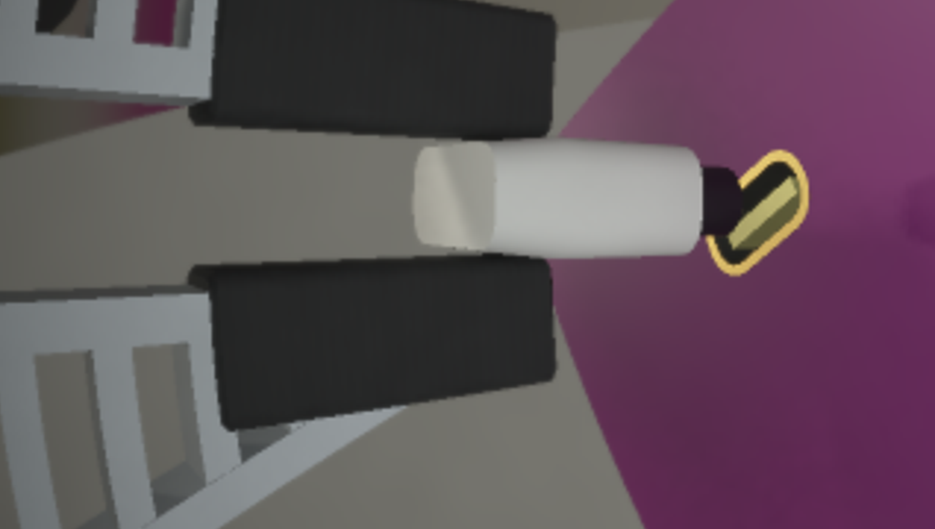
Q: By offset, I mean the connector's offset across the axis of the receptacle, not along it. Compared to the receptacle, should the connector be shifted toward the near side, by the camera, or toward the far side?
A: Toward the far side, 2.2 mm.

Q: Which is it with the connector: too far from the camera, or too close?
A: Too close to the camera, 2.2 mm.

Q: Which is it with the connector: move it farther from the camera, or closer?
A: Move it farther from the camera, 2.2 mm.

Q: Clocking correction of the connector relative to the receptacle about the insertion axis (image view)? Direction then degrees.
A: CCW 32 deg

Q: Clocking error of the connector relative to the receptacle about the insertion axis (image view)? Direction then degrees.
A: CW 32 deg

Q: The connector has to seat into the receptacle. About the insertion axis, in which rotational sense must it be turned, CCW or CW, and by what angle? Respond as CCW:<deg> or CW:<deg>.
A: CCW:32

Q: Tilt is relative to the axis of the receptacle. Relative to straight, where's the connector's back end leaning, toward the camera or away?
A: It's leaning away from the camera.

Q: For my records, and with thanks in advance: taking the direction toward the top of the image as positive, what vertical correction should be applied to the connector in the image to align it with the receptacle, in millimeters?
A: -1.3 mm
